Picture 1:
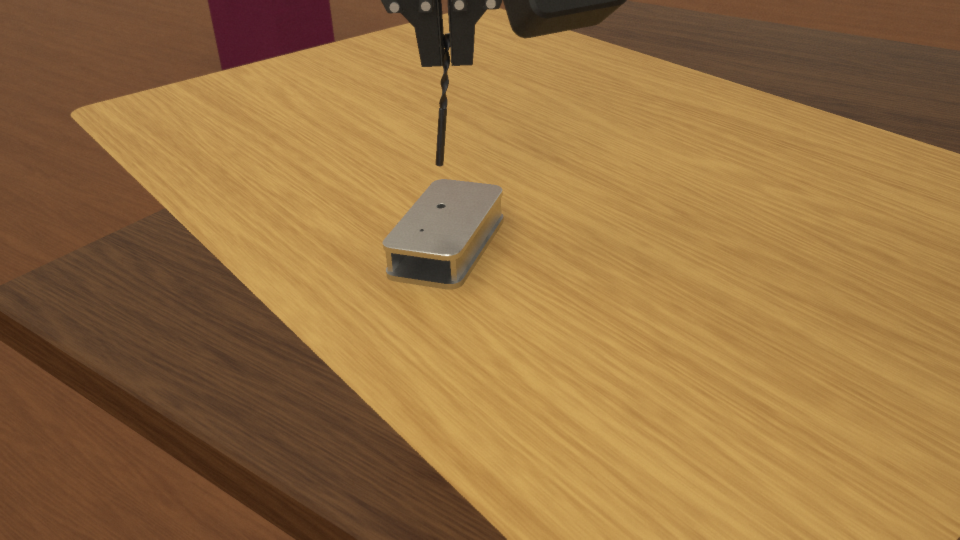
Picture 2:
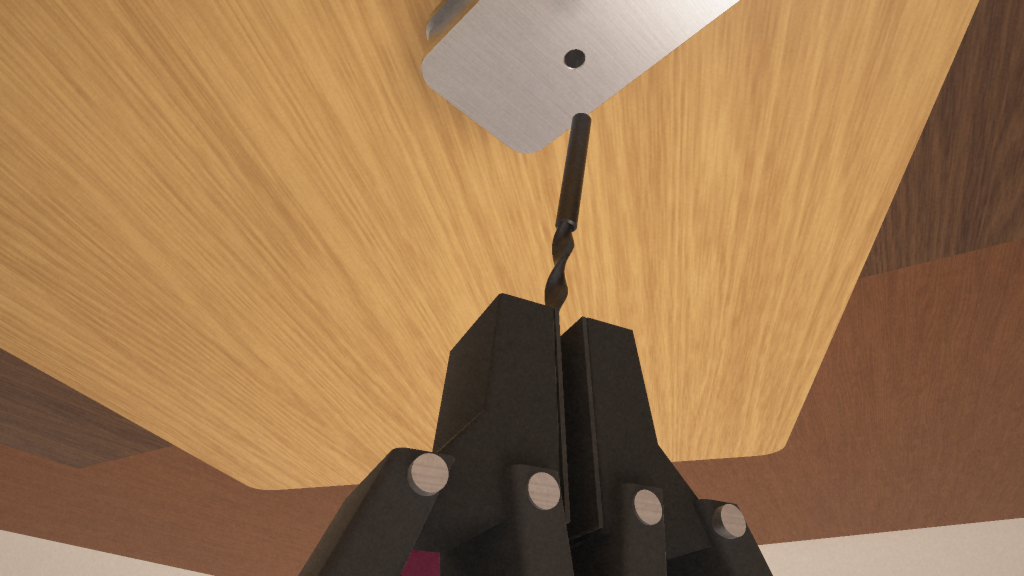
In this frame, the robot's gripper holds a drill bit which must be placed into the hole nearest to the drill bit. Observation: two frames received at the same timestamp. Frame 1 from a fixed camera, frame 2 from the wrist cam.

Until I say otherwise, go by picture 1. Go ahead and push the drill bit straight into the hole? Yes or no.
No. Tilt the drill bit's rear end 8 degrees left and 7 degrees to the near side, pivoting on its leading end. Move the drill bit 1 mm left and 2 mm to the far side. Then slide it straight in.
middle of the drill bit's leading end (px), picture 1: (439, 165)
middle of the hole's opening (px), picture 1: (441, 205)
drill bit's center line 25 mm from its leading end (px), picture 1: (442, 119)
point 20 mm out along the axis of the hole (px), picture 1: (438, 172)
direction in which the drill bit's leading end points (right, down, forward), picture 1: [-0.08, 0.91, 0.42]
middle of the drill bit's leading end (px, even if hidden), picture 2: (581, 119)
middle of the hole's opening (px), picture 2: (574, 59)
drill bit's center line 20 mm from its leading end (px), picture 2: (572, 186)
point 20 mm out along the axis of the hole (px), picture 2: (580, 111)
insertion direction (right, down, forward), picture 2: [0.00, -0.81, 0.58]
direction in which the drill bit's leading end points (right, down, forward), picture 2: [0.16, -0.83, 0.53]
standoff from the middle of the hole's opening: 25 mm
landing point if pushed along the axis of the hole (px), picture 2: (574, 52)
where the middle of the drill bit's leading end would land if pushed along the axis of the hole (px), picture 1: (442, 207)
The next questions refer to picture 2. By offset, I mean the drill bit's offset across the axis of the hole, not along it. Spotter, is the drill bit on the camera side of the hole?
Yes
